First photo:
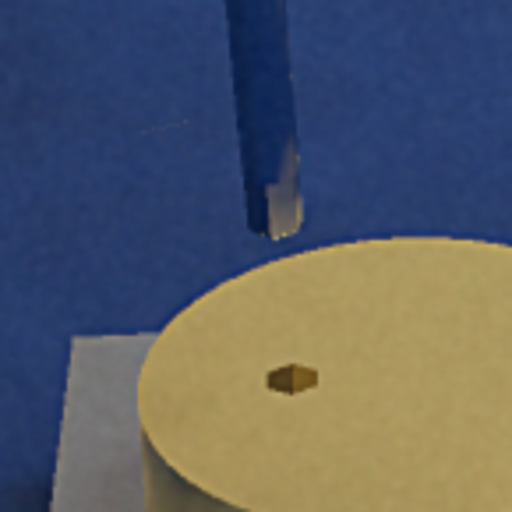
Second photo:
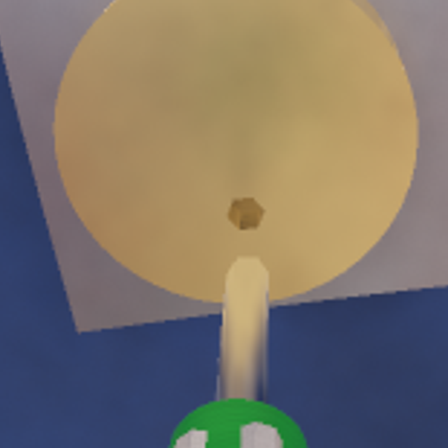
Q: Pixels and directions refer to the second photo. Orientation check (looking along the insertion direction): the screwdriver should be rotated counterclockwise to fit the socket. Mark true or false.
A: True

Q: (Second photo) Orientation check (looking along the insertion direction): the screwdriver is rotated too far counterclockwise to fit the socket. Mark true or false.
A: False

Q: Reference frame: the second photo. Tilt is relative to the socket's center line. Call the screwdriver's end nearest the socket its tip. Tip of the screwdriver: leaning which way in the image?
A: Left

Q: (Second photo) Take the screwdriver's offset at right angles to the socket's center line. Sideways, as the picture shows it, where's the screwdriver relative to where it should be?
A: Too far right

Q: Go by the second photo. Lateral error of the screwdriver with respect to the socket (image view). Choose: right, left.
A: Right
